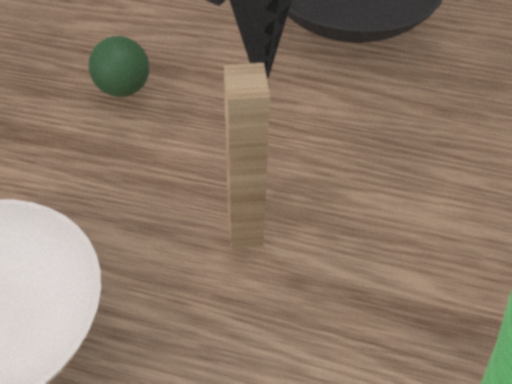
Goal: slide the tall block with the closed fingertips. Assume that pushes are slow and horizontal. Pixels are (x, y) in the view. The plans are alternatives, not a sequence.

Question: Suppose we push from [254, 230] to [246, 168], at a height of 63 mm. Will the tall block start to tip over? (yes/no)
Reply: yes

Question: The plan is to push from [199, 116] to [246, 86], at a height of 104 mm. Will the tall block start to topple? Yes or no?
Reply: Yes
